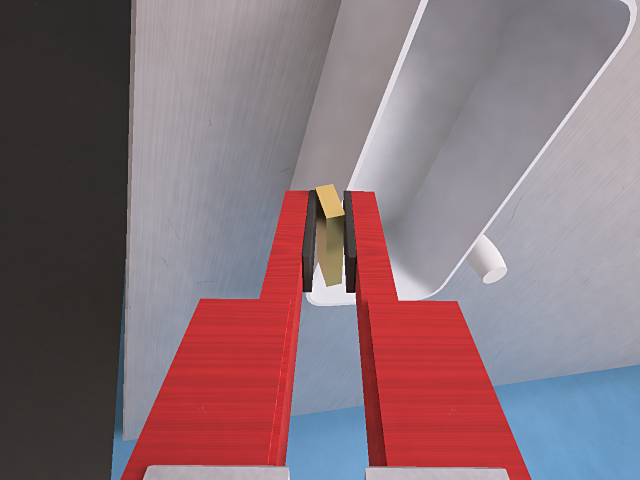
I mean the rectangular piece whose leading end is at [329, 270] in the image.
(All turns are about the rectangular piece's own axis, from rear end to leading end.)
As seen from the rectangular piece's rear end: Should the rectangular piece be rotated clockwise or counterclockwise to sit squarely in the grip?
clockwise

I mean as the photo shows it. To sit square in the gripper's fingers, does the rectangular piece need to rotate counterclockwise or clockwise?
clockwise

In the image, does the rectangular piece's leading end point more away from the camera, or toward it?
away

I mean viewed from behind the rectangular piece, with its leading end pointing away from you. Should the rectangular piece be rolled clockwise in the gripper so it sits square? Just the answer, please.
yes
